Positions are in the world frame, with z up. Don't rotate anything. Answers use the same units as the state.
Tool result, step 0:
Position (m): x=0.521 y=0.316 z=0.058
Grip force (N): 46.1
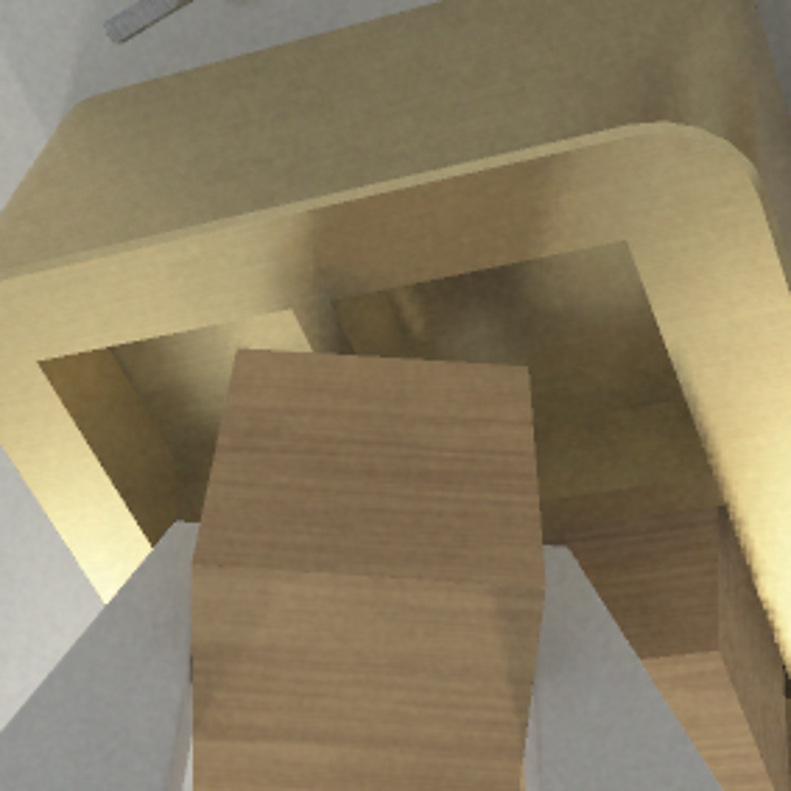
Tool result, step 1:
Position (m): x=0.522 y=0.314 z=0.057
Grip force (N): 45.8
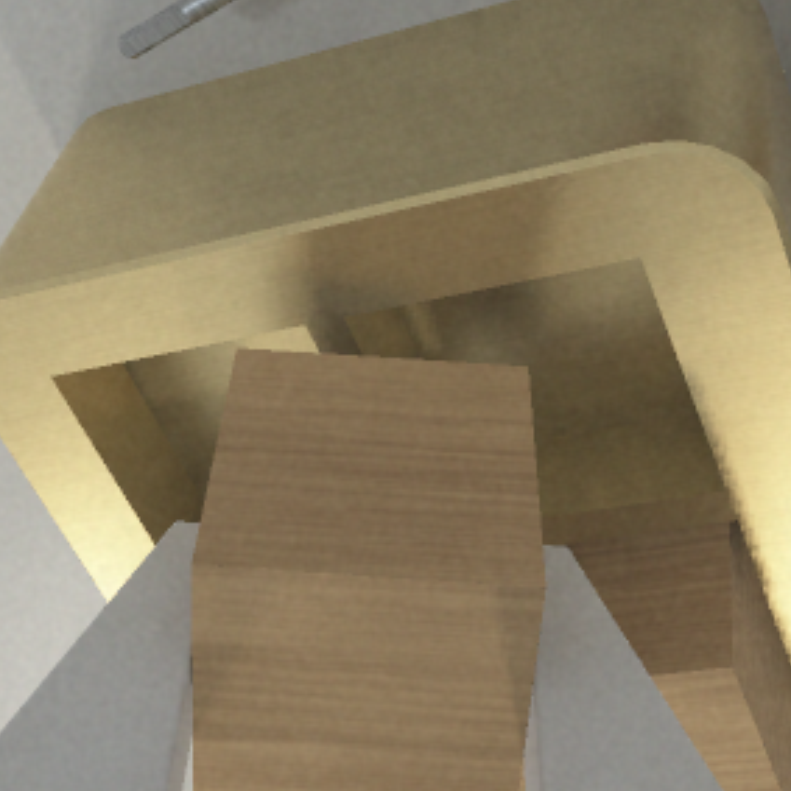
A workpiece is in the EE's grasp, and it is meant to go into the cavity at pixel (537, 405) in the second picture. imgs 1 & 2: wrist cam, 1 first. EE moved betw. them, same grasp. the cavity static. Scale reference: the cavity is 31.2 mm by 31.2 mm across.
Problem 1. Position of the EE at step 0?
x=0.521 y=0.316 z=0.058
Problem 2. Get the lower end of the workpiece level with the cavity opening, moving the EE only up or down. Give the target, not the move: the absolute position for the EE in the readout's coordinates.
x=0.522 y=0.314 z=0.050
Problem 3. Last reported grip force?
45.8 N
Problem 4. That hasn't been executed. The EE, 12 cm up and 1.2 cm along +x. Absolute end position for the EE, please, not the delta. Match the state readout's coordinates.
x=0.534 y=0.314 z=0.177
